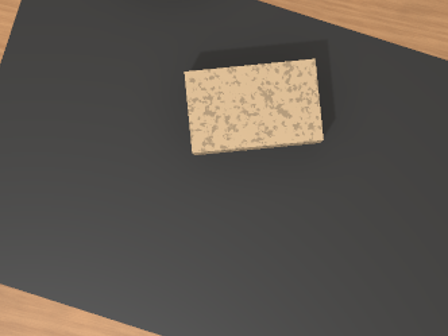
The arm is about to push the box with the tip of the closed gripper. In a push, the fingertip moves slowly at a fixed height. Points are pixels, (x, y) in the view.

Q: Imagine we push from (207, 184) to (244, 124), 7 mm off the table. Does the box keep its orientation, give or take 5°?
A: No.
